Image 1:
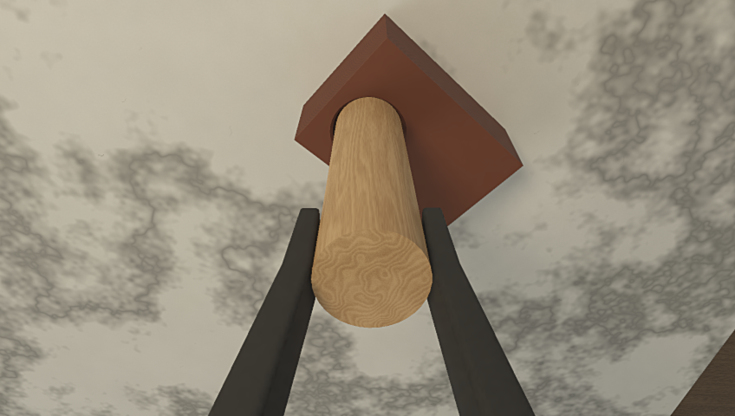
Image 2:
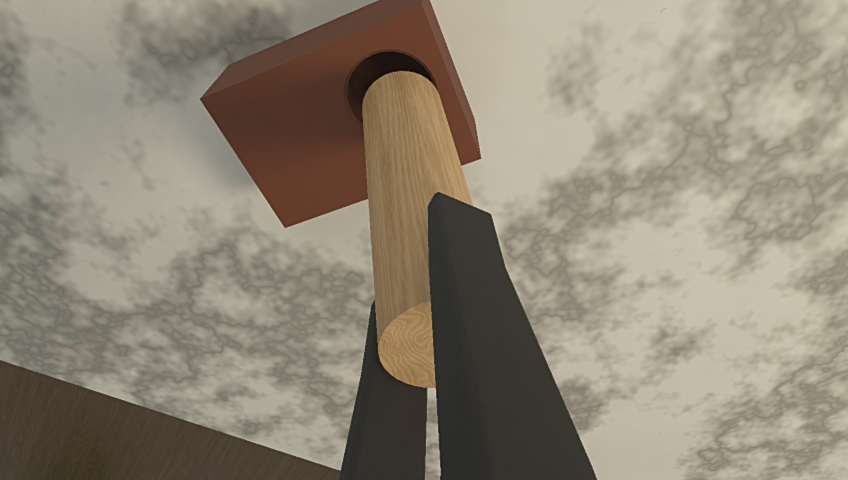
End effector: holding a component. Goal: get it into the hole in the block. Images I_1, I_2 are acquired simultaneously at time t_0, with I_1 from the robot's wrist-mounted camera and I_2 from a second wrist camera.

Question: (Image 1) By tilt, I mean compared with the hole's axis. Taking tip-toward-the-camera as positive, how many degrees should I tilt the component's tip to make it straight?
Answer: 8 degrees
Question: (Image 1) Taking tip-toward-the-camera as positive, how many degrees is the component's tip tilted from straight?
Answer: -8 degrees
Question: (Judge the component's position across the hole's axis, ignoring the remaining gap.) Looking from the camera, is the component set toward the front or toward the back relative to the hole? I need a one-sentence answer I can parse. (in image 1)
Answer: It is set toward the front.
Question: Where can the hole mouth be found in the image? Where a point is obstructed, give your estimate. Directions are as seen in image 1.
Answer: (368, 133)
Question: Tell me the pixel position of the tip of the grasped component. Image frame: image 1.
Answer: (368, 129)
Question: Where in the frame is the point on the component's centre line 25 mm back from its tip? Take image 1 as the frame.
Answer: (369, 149)
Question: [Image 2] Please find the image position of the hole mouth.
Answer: (390, 96)
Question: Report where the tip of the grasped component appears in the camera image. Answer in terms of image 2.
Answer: (402, 109)
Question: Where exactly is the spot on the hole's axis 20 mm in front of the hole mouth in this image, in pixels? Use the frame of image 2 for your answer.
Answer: (388, 117)
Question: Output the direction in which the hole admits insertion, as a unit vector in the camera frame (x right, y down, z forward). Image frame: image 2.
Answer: [-0.01, -0.58, 0.82]
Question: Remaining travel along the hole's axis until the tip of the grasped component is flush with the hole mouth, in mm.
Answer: 6.6 mm
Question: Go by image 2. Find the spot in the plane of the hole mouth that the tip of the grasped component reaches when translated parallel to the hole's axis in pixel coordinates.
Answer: (402, 102)
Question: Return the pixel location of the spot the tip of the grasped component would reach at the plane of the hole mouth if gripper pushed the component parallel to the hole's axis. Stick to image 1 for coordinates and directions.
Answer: (368, 123)
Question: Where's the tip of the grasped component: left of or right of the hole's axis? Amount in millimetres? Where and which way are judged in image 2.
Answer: 4.7 mm right
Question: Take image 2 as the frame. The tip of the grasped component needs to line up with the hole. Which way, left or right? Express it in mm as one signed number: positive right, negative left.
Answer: -4.7
